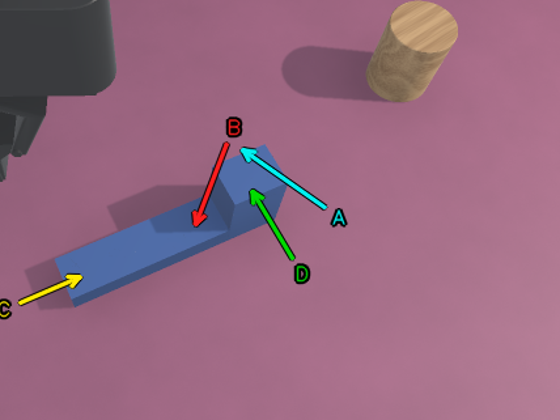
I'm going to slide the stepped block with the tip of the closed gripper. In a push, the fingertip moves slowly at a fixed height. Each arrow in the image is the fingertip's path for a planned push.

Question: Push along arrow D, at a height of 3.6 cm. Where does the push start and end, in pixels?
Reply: From (292, 258) to (252, 191)

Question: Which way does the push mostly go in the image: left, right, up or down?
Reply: up

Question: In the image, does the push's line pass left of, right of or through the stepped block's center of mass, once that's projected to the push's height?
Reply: Right of it

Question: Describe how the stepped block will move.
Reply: It slides, and turns counterclockwise by about 15° (seen from above).
